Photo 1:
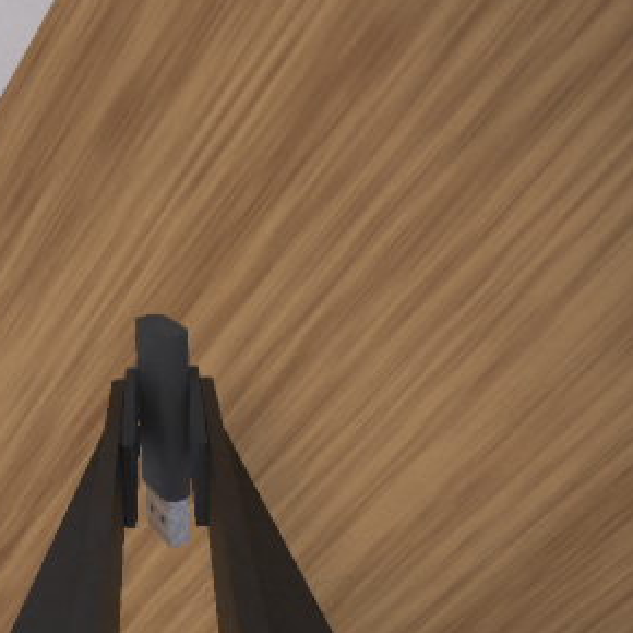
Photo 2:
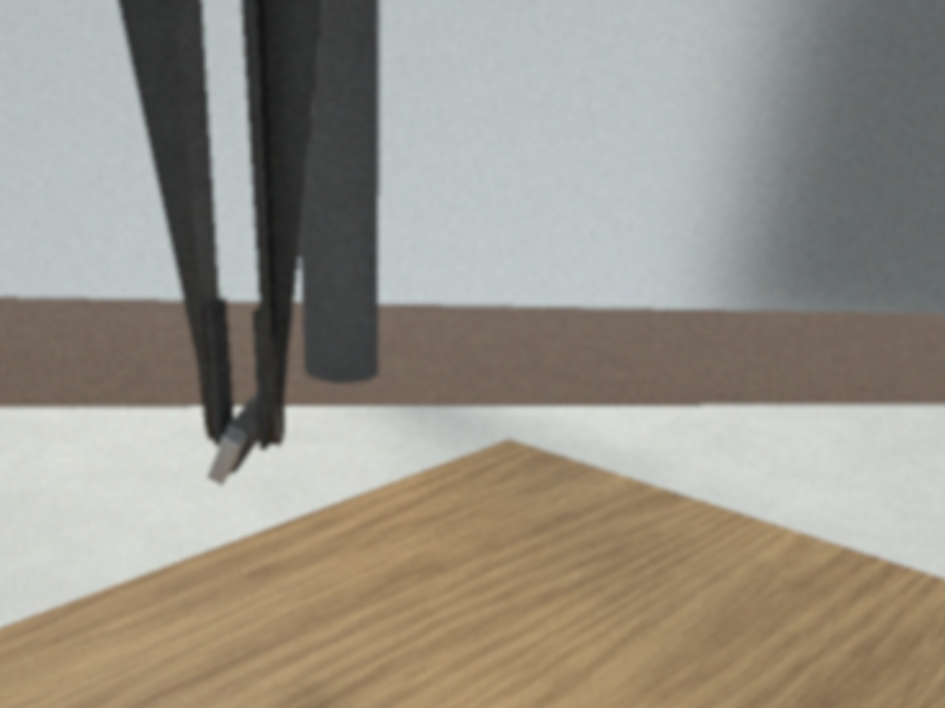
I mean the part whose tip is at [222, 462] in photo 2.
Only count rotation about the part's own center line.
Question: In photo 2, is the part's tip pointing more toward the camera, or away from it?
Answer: Toward
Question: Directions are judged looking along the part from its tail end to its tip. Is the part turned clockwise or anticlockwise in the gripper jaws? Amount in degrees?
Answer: Anticlockwise, 26°
